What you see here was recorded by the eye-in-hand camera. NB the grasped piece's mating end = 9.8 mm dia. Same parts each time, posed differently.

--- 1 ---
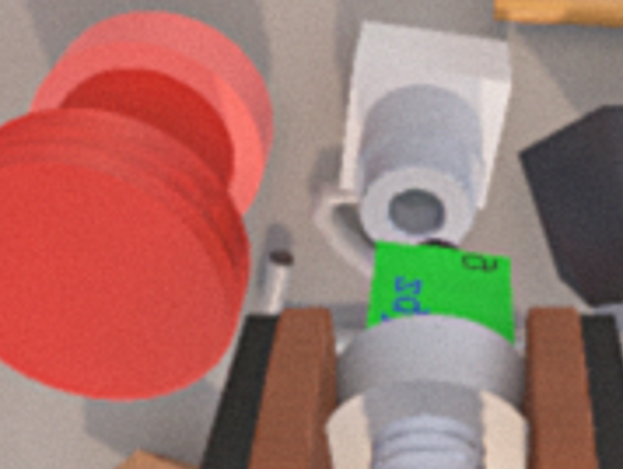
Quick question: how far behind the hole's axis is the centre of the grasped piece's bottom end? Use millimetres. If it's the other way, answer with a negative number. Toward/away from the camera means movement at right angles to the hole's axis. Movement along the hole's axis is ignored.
-3.9

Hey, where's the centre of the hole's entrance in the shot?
(416, 213)

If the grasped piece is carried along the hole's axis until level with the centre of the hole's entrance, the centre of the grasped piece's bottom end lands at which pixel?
(438, 196)

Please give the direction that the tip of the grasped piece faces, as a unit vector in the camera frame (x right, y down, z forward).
[0.00, -0.73, 0.69]

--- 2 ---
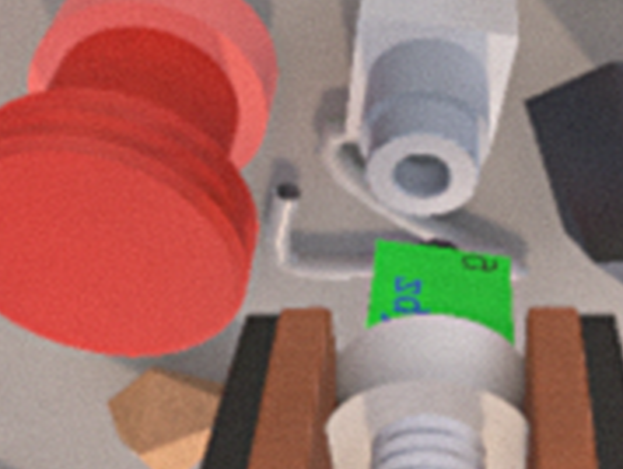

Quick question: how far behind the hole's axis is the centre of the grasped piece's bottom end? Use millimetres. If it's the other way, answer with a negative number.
-2.6

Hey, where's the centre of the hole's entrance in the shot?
(421, 176)

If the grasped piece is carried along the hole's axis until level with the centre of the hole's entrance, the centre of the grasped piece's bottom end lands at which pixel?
(439, 166)

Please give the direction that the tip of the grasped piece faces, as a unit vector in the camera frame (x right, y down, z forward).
[0.00, -0.73, 0.69]
